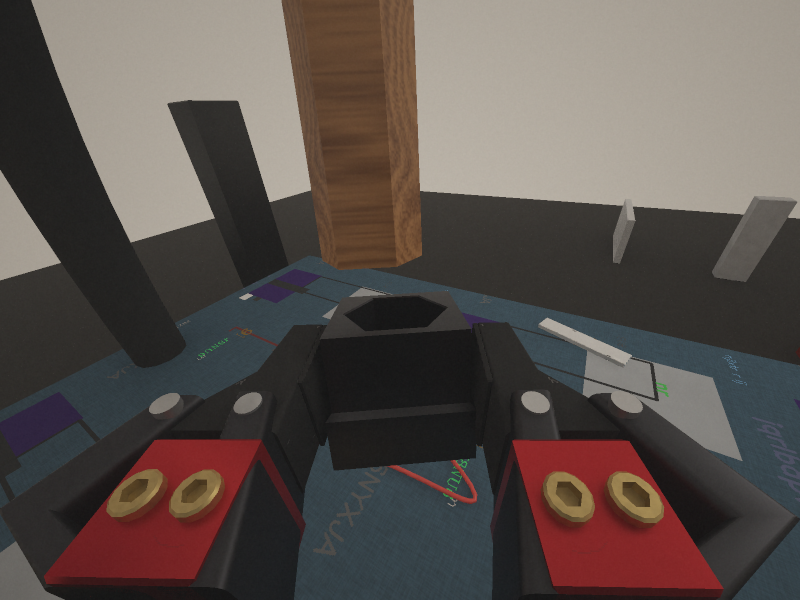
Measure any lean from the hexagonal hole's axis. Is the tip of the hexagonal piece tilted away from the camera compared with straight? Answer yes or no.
yes
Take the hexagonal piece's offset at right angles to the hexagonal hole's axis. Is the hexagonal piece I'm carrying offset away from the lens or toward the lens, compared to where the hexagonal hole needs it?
It's offset away from the lens.
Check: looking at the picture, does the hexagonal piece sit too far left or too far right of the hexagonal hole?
Too far left
